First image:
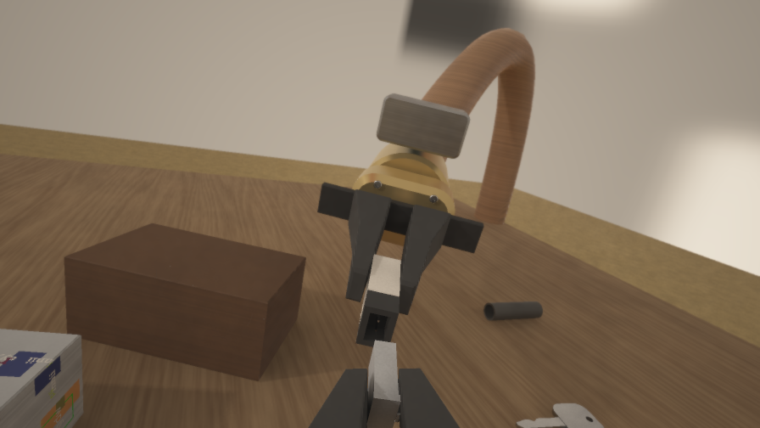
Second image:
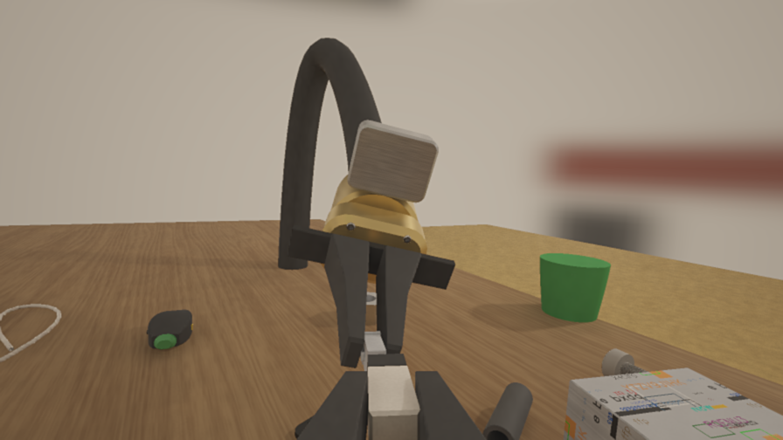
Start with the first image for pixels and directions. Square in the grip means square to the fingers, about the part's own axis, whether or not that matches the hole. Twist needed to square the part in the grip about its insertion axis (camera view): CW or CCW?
CCW
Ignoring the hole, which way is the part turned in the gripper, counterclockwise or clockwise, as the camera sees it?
It's turned clockwise in the gripper.
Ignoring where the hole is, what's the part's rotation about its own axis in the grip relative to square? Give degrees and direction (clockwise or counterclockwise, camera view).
11° clockwise
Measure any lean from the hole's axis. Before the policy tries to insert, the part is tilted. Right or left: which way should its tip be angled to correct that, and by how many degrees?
Right, 4 degrees
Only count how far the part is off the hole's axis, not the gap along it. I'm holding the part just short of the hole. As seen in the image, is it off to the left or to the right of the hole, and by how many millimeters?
To the right, 3 mm
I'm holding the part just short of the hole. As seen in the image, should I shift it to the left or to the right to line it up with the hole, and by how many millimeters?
To the left, 3 mm
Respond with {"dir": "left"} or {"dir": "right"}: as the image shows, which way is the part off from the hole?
{"dir": "right"}
